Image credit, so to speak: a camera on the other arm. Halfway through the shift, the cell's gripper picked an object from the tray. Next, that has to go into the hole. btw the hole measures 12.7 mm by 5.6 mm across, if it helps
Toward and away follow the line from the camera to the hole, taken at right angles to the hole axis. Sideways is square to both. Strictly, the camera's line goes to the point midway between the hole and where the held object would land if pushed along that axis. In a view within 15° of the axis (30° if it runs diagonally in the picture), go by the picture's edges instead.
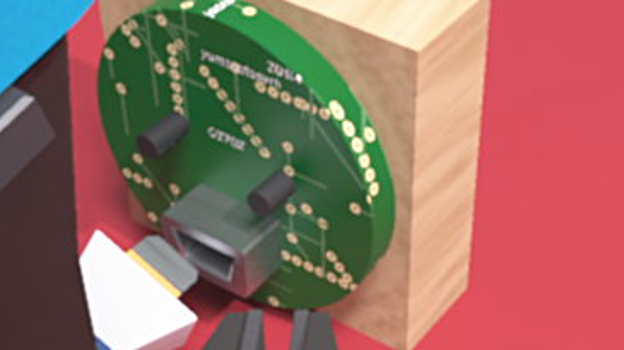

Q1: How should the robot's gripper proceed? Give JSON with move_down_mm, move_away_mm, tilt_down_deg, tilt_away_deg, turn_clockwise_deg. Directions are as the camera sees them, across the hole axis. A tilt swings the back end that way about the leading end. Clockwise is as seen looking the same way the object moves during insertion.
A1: {"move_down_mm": 2.8, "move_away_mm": -2.6, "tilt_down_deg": 0, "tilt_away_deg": 0, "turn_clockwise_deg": -24}
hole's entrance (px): [204, 256]
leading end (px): [176, 258]
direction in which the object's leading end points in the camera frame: [0.54, -0.55, 0.64]
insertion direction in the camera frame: [0.54, -0.55, 0.64]
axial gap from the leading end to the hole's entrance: 2.9 mm
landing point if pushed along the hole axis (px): [186, 249]
